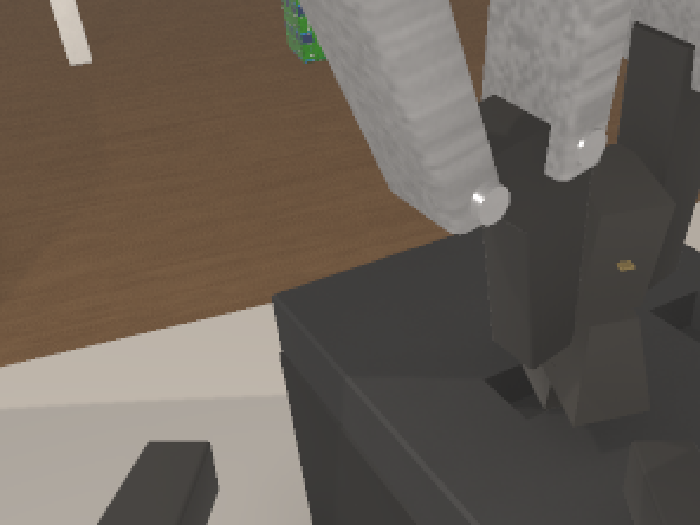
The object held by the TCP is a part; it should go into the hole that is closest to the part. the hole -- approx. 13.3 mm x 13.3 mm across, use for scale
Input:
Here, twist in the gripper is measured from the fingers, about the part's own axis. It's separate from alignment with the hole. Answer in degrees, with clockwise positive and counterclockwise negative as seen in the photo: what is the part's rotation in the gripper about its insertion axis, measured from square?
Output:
+23.2°
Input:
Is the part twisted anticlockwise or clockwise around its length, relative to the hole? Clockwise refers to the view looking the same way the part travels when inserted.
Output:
clockwise
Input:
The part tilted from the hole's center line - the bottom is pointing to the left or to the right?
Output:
left
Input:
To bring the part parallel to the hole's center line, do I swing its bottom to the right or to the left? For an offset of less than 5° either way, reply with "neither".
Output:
right
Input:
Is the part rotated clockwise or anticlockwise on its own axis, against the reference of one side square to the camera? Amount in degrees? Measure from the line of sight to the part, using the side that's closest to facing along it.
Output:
anticlockwise, 33.0°
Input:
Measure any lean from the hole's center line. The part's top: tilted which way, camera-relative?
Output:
Toward the camera.
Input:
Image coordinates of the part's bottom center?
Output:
[563, 379]
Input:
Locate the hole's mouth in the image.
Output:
[534, 386]
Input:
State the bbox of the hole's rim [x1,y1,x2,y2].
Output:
[483, 355, 588, 419]
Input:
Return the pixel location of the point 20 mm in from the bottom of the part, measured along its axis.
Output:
[584, 295]
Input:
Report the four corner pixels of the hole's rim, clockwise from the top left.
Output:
[483, 379], [541, 355], [588, 392], [527, 419]
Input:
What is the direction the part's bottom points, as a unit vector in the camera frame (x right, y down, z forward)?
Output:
[-0.03, 0.64, 0.77]
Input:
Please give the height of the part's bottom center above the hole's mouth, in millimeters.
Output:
1.6 mm
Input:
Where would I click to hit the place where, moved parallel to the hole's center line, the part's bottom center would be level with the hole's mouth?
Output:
[562, 386]
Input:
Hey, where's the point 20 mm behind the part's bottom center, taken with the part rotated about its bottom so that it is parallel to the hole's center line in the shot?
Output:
[571, 281]
